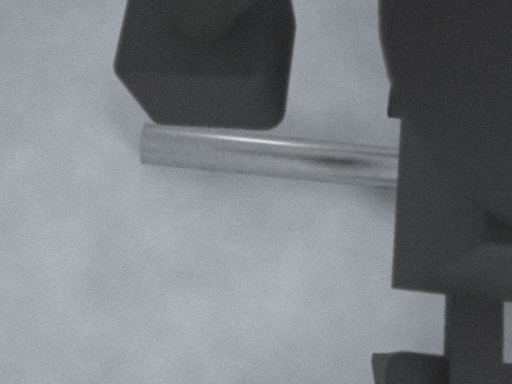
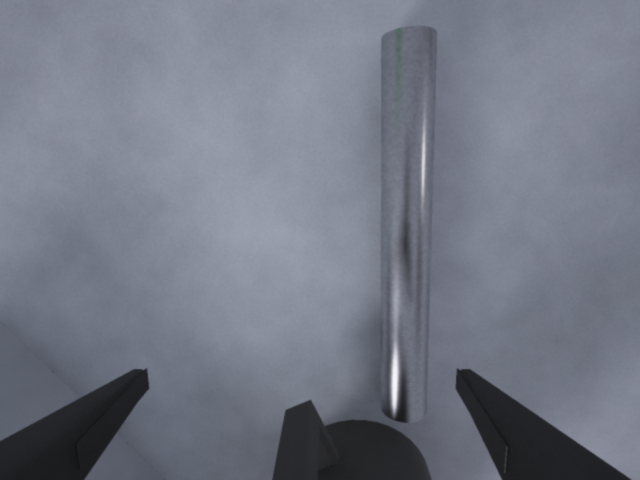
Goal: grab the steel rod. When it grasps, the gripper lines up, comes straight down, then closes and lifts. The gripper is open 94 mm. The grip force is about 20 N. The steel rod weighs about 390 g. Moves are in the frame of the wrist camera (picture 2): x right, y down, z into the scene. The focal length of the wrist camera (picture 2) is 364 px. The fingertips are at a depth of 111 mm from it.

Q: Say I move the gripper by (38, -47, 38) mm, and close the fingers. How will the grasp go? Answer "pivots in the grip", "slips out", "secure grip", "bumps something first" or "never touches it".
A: secure grip

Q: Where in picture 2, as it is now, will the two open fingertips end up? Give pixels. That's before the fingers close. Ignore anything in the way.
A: (282, 230) and (514, 227)

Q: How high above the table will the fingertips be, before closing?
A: 10 mm

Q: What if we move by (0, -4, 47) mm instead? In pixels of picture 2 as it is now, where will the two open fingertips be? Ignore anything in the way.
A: (198, 329) and (415, 328)

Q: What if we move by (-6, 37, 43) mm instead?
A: (182, 427) and (403, 428)
